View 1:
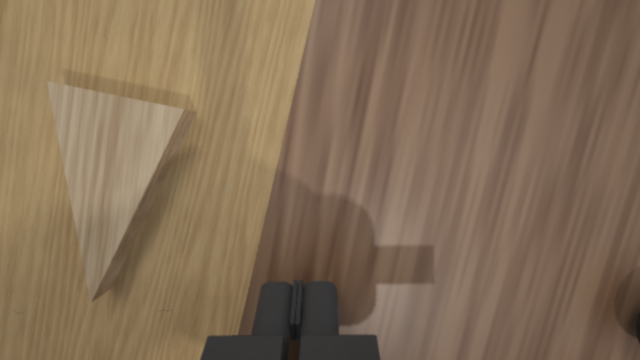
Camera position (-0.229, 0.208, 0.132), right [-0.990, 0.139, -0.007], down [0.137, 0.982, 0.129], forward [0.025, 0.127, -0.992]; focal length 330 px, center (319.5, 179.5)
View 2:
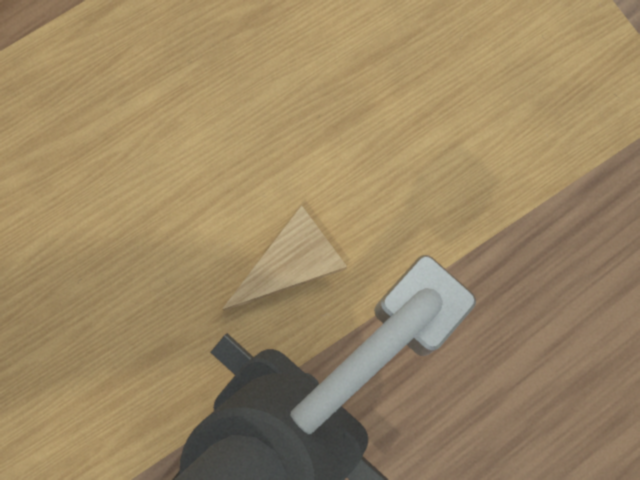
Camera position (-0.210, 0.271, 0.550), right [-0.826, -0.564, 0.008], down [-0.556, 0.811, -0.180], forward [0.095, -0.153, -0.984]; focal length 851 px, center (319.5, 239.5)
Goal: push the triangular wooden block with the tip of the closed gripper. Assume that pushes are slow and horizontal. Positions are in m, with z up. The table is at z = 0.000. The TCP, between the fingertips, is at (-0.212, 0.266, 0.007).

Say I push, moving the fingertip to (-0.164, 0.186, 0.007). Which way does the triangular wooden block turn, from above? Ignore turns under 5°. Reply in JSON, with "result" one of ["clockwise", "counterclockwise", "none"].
{"result": "counterclockwise"}

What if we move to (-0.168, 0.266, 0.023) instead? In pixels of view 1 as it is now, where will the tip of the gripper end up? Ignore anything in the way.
(174, 323)

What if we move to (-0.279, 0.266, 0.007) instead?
(468, 266)
